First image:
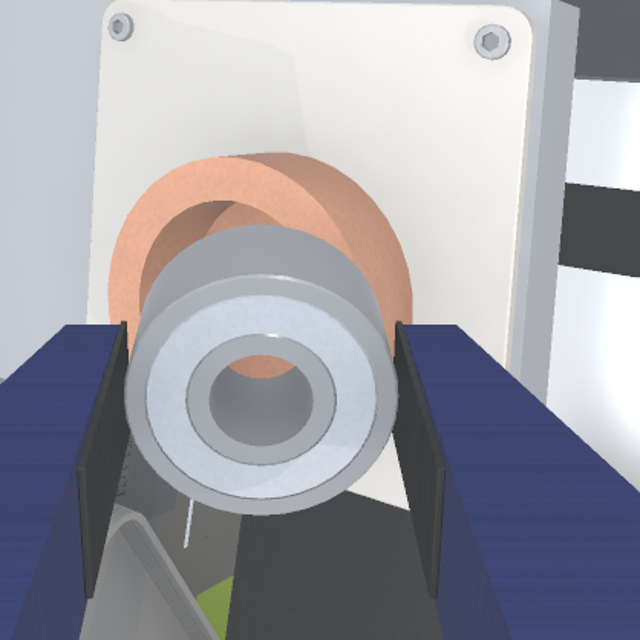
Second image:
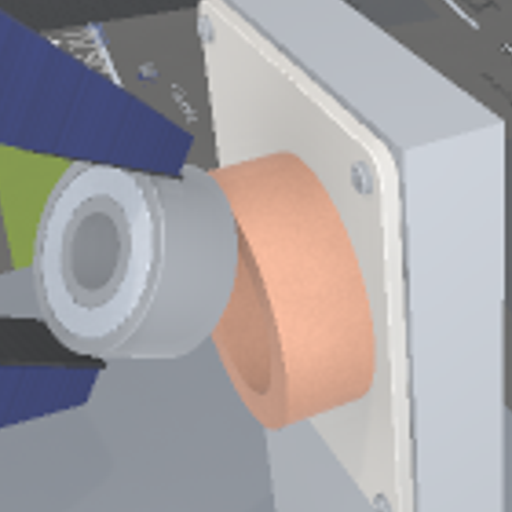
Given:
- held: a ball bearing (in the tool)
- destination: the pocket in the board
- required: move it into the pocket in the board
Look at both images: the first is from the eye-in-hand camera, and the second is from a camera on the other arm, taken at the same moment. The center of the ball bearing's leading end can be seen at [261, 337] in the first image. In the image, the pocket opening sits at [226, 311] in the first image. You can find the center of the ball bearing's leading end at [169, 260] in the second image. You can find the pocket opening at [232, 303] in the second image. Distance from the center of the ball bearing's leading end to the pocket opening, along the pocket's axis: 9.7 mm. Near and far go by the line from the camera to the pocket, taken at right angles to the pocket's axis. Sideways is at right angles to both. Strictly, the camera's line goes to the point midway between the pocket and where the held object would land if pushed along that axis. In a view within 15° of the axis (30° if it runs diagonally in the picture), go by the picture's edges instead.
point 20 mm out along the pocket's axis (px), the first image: [144, 340]

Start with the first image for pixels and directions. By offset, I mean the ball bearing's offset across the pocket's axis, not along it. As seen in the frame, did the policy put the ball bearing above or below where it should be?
Below

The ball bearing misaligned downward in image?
Yes
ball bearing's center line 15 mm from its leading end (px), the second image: [96, 251]

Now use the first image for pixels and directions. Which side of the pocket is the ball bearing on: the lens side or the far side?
the lens side

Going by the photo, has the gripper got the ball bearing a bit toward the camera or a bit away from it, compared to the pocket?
A bit toward the camera, 11 mm.
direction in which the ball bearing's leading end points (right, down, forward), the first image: [0.00, -0.28, 0.96]
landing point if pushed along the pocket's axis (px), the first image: [295, 323]

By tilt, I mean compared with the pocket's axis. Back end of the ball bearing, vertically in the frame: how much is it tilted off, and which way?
26°, down

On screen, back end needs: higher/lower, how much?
Higher, 26°
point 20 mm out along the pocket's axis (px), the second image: [123, 338]
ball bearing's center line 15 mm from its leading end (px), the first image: [261, 399]

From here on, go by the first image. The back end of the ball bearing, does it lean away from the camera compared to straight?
No

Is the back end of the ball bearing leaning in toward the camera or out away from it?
toward
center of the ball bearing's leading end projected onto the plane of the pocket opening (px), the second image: [223, 244]

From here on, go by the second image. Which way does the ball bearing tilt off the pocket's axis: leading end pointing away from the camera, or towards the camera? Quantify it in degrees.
away, 30°

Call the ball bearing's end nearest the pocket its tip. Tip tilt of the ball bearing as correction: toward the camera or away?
As correction, the tip should be tilted 30° toward the camera.

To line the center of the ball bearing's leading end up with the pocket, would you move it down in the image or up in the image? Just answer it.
down

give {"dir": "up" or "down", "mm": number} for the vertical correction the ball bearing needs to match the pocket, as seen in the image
{"dir": "down", "mm": 10}
